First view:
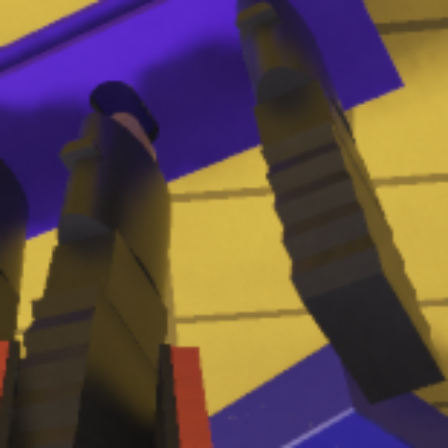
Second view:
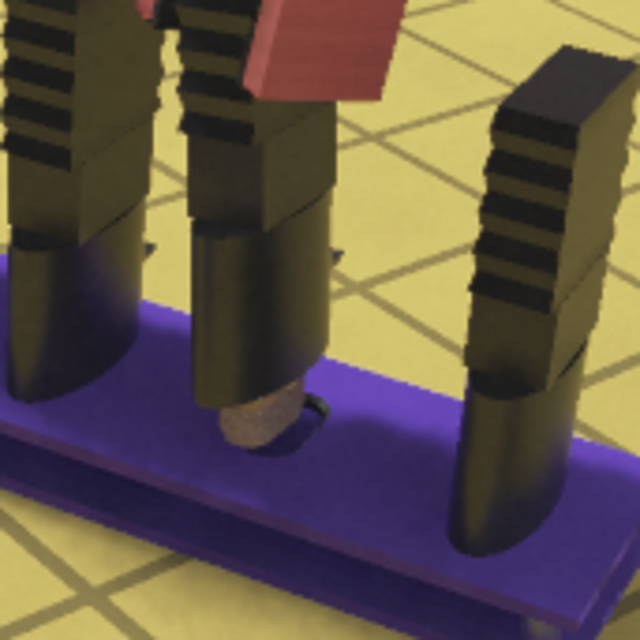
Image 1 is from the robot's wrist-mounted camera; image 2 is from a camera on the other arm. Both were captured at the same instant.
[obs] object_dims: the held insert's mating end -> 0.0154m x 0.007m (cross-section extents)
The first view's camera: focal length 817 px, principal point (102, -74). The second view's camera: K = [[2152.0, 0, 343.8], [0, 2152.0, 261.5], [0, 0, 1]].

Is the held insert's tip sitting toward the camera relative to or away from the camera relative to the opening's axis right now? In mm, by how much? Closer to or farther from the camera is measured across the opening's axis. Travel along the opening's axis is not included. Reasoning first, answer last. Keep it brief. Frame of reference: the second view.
The second view: leading end at (262, 425), opening at (283, 423)
The first view: leading end at (131, 139), opening at (124, 115)
Let g be the gap along the axis, d the offset away from the second view's camera, and s the offset to the right in the second view
s ≈ -2.6 mm
In the second view it looks -0.5 mm out along the axis: 0.84 g + 0.54 d = -0.5
In the first view it looks 4.4 mm out along the axis: 0.65 g - 0.48 d - 0.59 s = 4.4
Solving: g = 1.7 mm, d = -3.6 mm
Answer: toward, 3.6 mm
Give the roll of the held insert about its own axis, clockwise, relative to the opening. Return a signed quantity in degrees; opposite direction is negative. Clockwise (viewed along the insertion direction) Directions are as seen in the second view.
3
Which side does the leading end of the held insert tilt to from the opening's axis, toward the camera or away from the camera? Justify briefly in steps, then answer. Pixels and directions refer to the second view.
Leading end at (262, 425)
30 mm back along its center line: (263, 205)
If it were straight, that would be at (280, 216)
The difference has a component of 11.5 px away from the camera
At about 3.73 px/mm, that's 11.5 / 3.73 = 3.1 mm
Its rear end leans asin(3.1 / 30) = 6° that way, so its leading end points toward the camera
Answer: toward
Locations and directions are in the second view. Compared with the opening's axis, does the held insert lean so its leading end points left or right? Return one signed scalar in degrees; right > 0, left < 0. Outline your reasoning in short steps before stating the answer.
Leading end at (262, 425)
30 mm back along its center line: (263, 205)
If it were straight, that would be at (280, 216)
The difference has a component of 18.5 px left
At about 8.23 px/mm, that's 18.5 / 8.23 = 2.2 mm
Its rear end leans asin(2.2 / 30) = 4° that way, so its leading end points right
Answer: 4
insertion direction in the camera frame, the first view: [0.00, -0.47, 0.88]
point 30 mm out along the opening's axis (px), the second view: (302, 217)
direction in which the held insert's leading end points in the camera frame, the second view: [-0.02, 0.93, 0.38]
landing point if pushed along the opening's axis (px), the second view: (261, 436)
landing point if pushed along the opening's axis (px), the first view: (131, 133)
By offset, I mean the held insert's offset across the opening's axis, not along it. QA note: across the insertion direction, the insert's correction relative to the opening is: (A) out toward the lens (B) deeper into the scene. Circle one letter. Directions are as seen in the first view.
A
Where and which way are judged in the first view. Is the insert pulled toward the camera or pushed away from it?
pushed
